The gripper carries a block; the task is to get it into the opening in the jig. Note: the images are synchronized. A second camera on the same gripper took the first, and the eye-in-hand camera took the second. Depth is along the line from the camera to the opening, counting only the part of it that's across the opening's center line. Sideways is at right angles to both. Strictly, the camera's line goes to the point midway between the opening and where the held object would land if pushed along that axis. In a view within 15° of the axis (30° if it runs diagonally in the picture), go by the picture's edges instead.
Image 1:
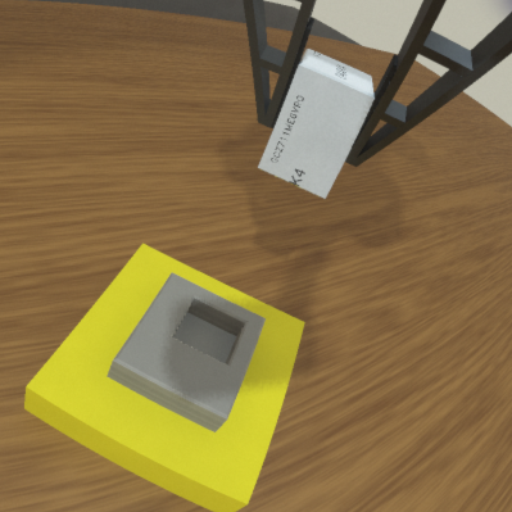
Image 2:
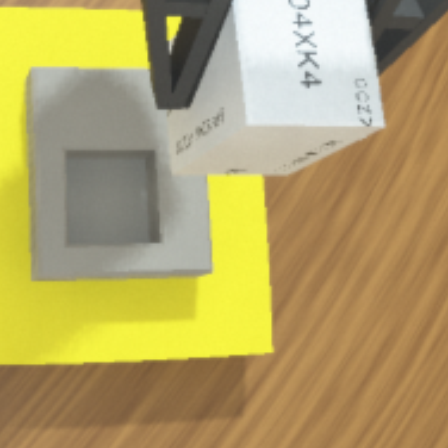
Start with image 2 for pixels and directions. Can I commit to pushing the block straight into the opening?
Yes. It's lined up and straight, so guide it straight in.

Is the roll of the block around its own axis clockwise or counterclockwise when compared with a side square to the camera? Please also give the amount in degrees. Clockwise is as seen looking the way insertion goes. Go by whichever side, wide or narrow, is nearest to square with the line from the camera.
Clockwise, 34 deg
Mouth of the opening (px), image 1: (211, 328)
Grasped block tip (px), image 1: (296, 168)
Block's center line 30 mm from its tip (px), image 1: (335, 77)
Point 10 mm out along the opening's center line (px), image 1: (219, 313)
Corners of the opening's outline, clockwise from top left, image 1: (194, 296), (245, 321), (228, 363), (172, 335)
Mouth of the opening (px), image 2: (114, 195)
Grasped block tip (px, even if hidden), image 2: (224, 113)
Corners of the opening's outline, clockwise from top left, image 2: (65, 149), (156, 149), (161, 242), (69, 244)
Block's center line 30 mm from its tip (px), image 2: (303, 53)
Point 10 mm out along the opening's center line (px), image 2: (124, 188)
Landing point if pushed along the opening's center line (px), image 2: (112, 196)
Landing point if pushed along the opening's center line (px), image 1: (212, 328)
